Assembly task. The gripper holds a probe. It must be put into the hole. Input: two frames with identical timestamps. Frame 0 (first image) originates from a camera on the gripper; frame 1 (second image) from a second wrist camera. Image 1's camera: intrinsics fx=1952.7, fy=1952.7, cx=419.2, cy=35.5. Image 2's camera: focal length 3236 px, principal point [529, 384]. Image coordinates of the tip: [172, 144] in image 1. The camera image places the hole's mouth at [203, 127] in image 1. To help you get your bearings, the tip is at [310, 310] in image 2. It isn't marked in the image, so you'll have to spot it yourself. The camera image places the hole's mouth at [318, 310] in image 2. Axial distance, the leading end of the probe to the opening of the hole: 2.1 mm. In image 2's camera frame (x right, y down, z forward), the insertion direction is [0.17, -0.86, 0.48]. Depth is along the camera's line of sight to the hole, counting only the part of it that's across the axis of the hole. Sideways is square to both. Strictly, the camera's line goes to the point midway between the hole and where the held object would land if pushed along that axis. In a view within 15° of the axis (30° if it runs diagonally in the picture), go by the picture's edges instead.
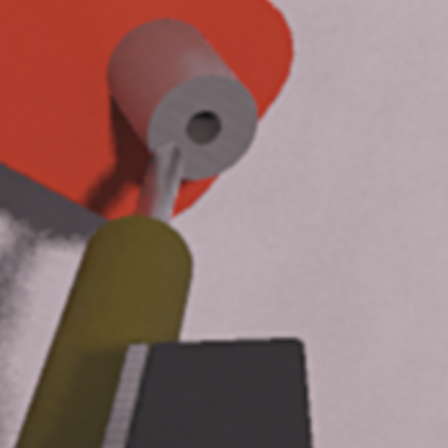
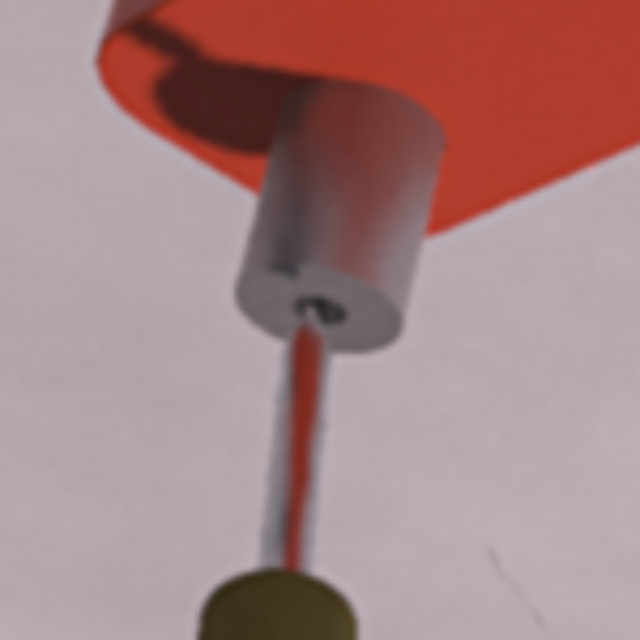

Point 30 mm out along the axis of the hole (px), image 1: [326, 292]
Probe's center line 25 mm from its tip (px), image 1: [140, 256]
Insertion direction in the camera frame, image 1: [-0.41, -0.38, 0.83]
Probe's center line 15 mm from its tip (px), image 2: [294, 477]
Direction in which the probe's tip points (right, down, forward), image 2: [0.01, -0.63, 0.78]
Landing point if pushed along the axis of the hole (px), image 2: [318, 280]
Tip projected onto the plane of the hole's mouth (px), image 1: [165, 134]
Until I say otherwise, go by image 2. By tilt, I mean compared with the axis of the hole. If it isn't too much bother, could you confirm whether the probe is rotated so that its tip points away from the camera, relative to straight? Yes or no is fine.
Yes
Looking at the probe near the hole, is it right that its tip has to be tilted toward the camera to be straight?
Yes
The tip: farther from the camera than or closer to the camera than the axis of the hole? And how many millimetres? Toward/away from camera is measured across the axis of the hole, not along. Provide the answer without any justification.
3.6 mm closer
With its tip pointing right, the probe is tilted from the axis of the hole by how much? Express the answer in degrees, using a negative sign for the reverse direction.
-5
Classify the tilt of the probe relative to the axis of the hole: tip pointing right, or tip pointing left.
Left
